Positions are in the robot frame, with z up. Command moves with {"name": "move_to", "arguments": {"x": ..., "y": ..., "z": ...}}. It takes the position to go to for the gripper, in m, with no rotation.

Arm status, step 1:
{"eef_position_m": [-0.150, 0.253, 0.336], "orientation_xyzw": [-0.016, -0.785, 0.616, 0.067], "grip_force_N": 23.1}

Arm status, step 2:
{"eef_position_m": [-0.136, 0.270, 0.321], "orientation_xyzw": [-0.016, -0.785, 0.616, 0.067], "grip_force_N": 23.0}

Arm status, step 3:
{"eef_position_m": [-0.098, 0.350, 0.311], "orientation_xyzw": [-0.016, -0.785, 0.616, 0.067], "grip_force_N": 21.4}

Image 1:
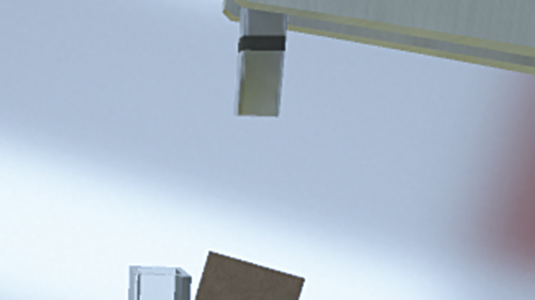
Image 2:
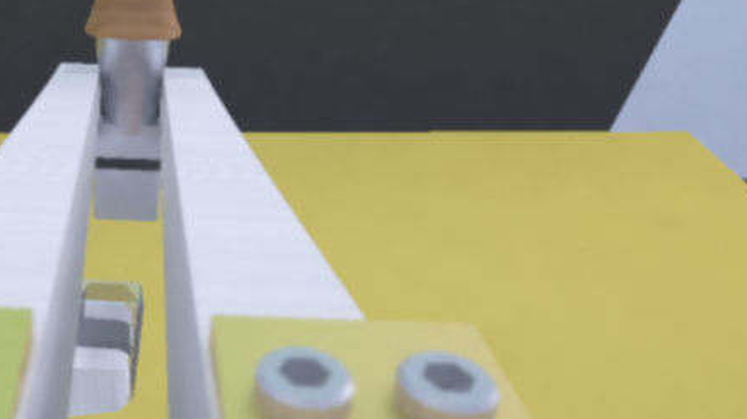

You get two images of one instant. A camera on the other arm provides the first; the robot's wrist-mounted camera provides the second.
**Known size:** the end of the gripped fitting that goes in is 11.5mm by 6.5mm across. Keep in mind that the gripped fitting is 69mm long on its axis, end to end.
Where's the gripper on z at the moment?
0.311
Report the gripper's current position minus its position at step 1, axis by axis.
[0.052, 0.097, -0.025]
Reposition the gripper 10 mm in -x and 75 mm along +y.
{"name": "move_to", "arguments": {"x": -0.108, "y": 0.425, "z": 0.311}}
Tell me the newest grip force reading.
21.4 N
